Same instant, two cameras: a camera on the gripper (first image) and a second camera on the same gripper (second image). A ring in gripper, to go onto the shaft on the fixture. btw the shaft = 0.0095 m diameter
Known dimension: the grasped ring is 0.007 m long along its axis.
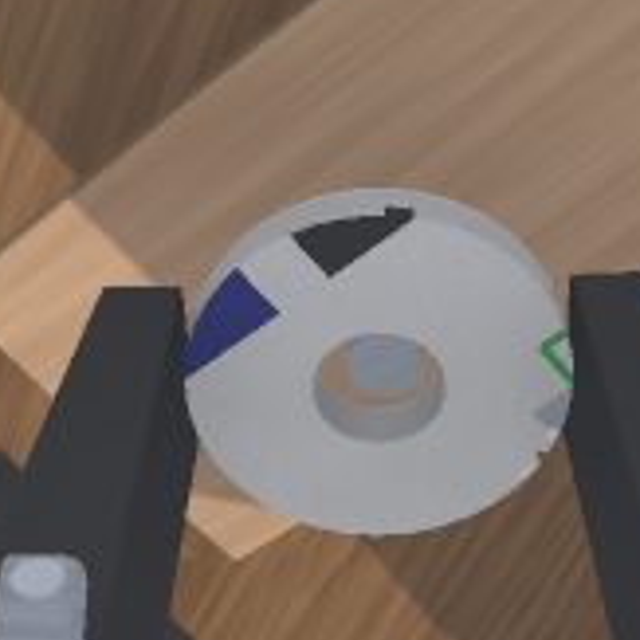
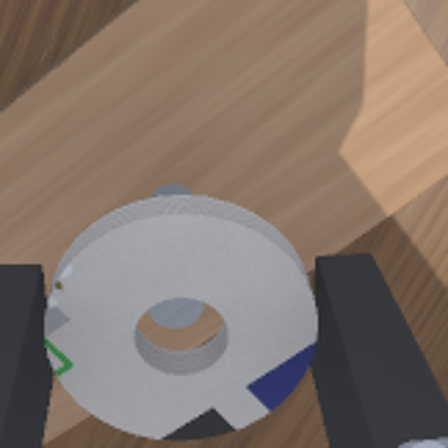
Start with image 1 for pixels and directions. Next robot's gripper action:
It's lined up and straight, so slide it straight on.
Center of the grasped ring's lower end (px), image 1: [378, 355]
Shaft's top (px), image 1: [385, 365]
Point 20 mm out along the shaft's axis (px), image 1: [389, 468]
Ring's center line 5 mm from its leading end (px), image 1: [378, 379]
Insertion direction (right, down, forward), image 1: [-0.02, -0.39, 0.92]
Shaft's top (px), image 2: [175, 305]
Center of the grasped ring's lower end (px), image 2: [180, 313]
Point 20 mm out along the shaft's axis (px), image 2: [177, 378]
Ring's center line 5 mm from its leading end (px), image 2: [181, 330]
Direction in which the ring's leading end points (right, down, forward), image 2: [-0.03, -0.39, 0.92]
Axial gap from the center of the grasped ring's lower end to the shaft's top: 0.2 mm
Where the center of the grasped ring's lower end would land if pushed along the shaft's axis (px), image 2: [180, 312]
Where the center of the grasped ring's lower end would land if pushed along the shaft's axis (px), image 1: [378, 354]
